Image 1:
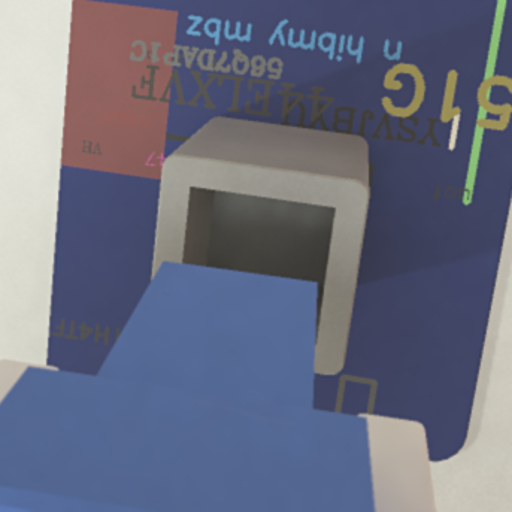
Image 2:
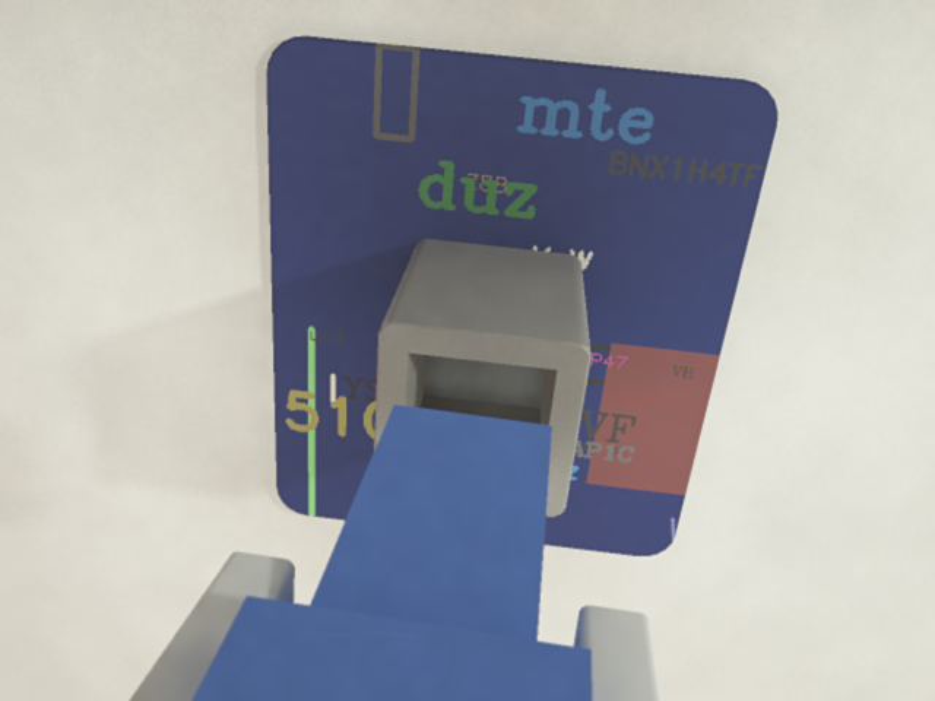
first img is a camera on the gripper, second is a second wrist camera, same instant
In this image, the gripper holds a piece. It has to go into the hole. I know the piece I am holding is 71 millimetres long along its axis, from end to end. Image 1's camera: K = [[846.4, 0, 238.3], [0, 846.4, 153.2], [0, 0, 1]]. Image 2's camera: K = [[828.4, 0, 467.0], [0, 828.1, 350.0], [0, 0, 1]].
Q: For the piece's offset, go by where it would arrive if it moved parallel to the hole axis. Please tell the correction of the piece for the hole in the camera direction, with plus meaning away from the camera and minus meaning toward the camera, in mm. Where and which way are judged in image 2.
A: +4.8 mm
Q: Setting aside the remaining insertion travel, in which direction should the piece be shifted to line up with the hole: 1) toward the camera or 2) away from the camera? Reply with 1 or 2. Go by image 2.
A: 2
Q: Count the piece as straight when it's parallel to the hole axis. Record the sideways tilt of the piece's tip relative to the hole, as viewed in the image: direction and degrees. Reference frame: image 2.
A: Right, 2°
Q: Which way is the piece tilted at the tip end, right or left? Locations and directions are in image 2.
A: Right
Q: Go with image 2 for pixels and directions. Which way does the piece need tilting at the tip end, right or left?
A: Left
